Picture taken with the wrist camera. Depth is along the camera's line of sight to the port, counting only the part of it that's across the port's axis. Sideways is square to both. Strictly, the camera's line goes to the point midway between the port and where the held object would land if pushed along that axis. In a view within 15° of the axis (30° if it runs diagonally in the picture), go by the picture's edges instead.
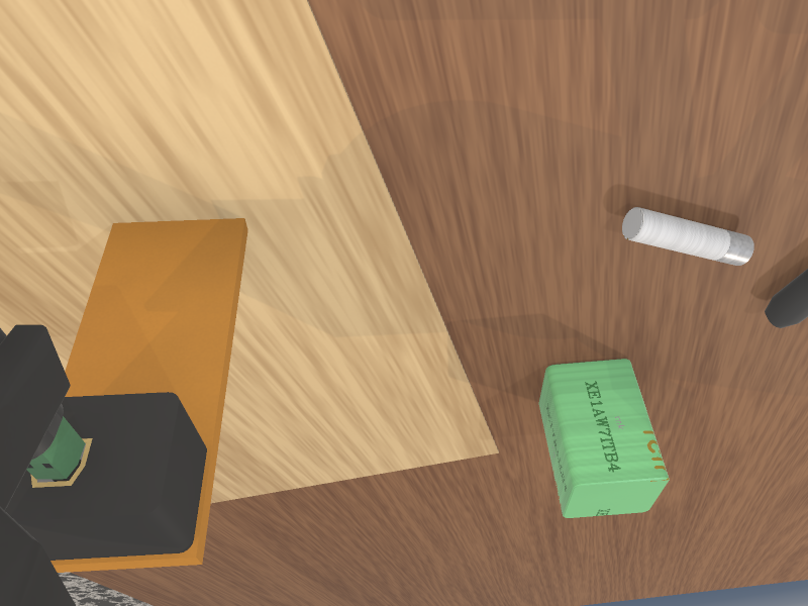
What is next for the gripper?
Turn the grasped USB-B plug 3° counterclockwise, as seen from its back end. Then slide it straight in.

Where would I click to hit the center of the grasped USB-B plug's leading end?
[58, 461]

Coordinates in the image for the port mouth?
[59, 462]

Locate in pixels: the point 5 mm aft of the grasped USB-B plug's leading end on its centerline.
[47, 449]

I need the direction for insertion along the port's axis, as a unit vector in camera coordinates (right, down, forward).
[0.00, 0.62, 0.79]

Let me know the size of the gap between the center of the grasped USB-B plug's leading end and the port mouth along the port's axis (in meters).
0.000 m

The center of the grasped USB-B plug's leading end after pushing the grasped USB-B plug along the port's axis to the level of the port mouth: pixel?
[59, 462]

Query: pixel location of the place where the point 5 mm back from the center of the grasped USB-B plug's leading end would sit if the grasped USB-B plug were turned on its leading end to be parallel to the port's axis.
[46, 449]
